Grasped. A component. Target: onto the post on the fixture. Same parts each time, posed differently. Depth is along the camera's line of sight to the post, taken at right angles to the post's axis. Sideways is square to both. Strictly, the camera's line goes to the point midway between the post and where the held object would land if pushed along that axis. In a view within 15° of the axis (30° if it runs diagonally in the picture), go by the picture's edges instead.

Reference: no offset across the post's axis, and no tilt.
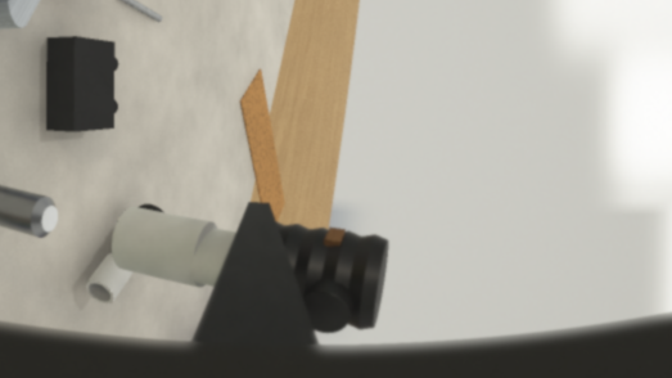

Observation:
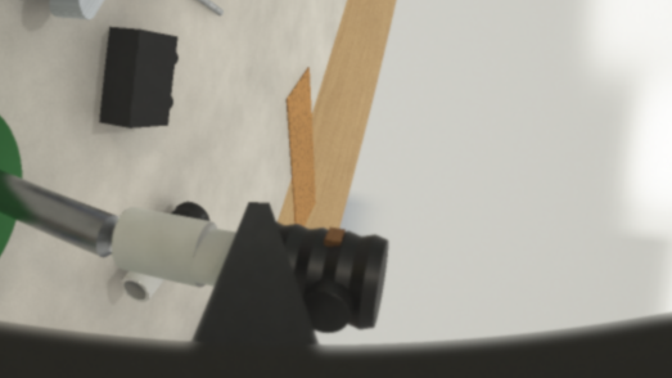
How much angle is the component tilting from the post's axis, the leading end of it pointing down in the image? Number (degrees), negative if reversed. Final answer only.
+7

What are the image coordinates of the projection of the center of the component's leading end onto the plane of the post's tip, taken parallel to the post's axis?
[116, 233]

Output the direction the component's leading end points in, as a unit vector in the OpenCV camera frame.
[-0.95, -0.08, 0.29]

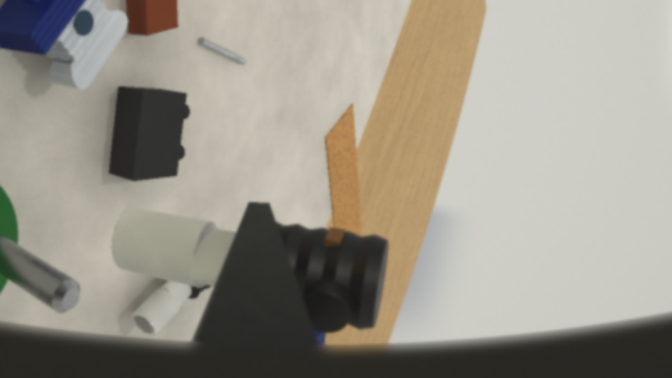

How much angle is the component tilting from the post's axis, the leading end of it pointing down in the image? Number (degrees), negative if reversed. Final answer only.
+12

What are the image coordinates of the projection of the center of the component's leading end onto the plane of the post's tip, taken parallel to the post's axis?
[65, 206]

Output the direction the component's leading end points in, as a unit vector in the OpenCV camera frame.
[-0.95, -0.08, 0.29]

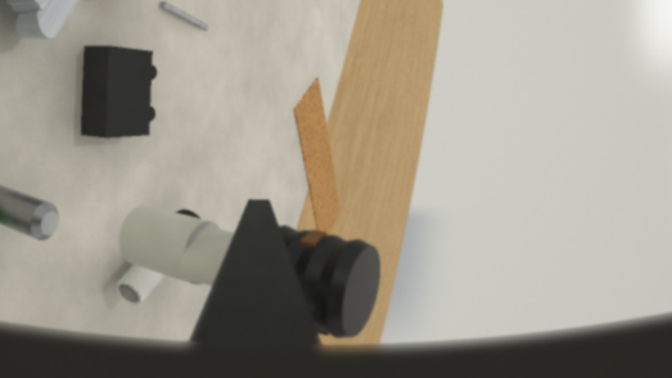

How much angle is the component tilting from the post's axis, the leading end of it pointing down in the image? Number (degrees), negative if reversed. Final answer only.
0

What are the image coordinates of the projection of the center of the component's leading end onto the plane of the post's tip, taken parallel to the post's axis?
[62, 209]

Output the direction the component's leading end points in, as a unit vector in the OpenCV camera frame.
[-0.85, -0.05, 0.52]

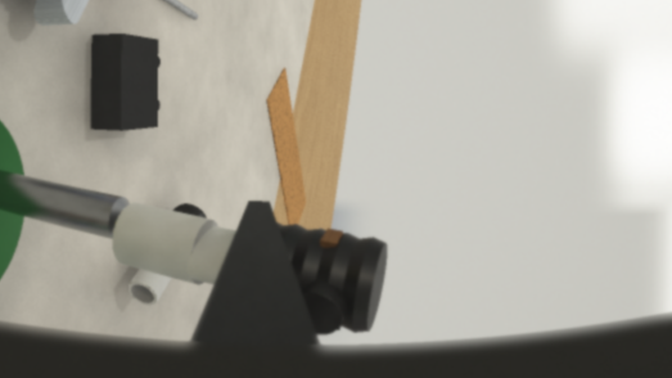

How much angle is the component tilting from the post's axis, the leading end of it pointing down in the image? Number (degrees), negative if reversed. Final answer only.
-2

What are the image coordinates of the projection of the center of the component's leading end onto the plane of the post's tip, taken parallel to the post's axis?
[119, 231]

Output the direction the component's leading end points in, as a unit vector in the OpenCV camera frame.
[-0.94, -0.10, 0.34]

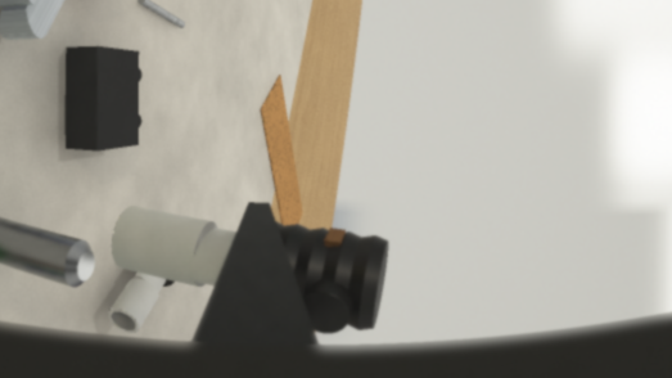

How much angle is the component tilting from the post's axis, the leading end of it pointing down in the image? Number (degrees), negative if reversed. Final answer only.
0

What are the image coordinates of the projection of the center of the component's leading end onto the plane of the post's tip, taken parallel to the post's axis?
[120, 235]

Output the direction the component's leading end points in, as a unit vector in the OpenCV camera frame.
[-0.95, -0.09, 0.29]

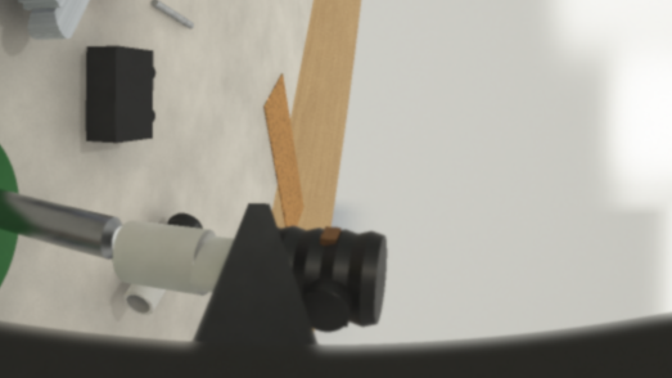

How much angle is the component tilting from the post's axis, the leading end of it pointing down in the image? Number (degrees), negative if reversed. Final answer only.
+4

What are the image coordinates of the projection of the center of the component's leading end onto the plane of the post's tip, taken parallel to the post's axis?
[111, 247]

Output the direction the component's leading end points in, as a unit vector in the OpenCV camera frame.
[-0.95, -0.01, 0.30]
